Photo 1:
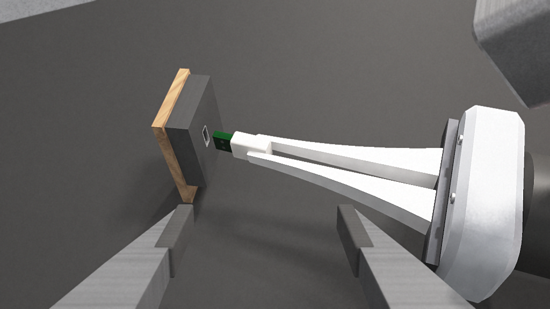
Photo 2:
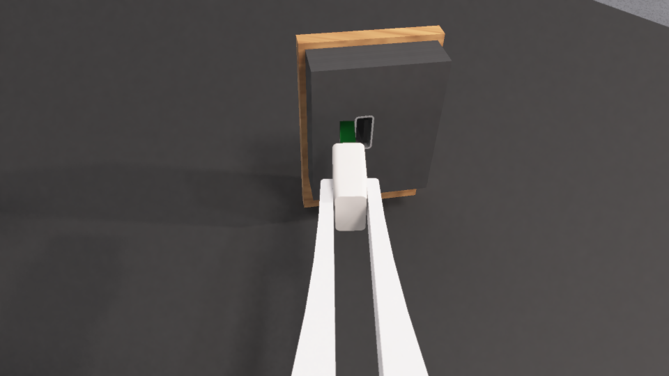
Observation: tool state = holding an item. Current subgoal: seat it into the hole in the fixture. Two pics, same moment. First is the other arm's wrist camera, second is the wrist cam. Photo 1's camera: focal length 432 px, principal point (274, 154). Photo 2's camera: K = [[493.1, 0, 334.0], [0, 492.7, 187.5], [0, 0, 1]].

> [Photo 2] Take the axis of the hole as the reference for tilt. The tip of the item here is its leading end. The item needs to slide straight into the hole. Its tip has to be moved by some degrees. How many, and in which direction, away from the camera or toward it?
3 degrees, toward the camera.
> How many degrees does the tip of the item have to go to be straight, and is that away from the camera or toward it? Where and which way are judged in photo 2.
3°, toward the camera
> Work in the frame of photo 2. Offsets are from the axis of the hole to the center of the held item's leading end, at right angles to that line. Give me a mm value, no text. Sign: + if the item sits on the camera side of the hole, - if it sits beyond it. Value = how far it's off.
8.8
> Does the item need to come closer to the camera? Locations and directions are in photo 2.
No.
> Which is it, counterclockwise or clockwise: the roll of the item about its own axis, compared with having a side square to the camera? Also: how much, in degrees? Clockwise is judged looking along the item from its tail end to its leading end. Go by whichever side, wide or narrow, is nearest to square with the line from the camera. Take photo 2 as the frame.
Clockwise, 2°
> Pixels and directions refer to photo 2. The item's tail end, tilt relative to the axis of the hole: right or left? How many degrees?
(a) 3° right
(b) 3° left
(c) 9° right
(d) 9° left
d
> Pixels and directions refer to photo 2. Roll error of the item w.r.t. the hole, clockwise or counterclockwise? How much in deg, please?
Counterclockwise, 2°
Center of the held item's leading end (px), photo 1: (215, 139)
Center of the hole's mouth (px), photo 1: (206, 136)
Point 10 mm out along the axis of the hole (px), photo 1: (222, 137)
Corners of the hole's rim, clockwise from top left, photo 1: (205, 125), (209, 139), (206, 146), (202, 132)
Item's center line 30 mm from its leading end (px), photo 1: (264, 151)
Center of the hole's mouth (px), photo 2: (363, 133)
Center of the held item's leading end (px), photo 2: (346, 136)
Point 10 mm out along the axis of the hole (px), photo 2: (370, 152)
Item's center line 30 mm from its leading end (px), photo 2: (350, 205)
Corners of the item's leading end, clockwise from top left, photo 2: (339, 120), (354, 120), (354, 151), (339, 151)
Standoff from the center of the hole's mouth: 9.3 mm
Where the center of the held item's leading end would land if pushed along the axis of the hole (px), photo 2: (341, 118)
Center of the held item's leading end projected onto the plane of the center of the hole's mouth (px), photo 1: (200, 138)
